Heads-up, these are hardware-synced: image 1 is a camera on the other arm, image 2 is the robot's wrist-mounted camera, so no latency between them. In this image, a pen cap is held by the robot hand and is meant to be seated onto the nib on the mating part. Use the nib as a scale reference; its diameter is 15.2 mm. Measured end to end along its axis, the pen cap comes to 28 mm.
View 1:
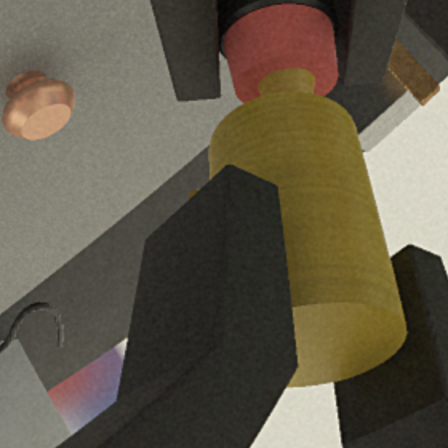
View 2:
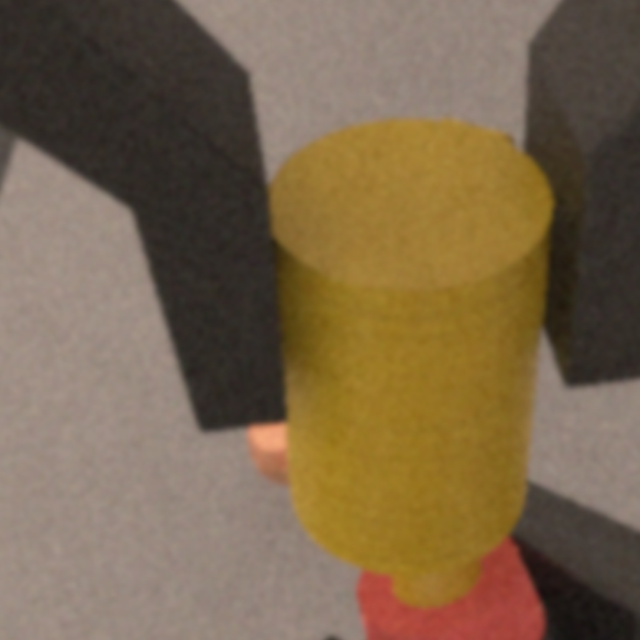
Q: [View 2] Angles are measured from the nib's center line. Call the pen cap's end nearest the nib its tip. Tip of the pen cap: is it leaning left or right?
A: Left.
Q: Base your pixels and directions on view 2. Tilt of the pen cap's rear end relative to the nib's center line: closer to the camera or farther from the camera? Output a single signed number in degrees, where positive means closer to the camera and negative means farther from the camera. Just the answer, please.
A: +13
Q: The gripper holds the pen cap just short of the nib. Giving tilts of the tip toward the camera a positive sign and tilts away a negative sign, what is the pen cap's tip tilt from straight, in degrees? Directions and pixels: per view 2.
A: -13°
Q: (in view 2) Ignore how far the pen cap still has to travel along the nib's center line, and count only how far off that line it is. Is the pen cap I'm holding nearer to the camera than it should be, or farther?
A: It's farther than it should be.
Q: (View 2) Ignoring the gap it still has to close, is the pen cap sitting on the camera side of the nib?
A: No
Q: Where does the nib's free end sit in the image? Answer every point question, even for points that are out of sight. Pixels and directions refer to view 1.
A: [292, 116]
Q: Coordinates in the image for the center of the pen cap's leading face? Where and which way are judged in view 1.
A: [283, 146]
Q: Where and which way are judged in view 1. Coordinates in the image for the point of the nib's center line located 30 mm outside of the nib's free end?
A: [329, 354]
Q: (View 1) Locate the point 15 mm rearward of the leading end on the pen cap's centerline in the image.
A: [297, 242]
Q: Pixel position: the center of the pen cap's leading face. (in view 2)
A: [408, 484]
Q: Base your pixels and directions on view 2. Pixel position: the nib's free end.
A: [422, 532]
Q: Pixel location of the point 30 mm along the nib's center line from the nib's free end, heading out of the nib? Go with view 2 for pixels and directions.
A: [311, 206]
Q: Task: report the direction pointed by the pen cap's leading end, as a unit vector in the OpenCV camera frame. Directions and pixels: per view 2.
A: [0.09, 0.75, 0.65]
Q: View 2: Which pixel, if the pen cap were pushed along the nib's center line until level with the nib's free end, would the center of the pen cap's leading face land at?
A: [417, 513]
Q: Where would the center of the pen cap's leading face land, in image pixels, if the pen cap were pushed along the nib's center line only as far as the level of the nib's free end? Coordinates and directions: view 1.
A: [280, 124]
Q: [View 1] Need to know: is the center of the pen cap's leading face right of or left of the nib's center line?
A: left
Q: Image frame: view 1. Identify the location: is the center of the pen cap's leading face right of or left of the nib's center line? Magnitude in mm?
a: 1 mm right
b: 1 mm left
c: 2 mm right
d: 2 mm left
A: d
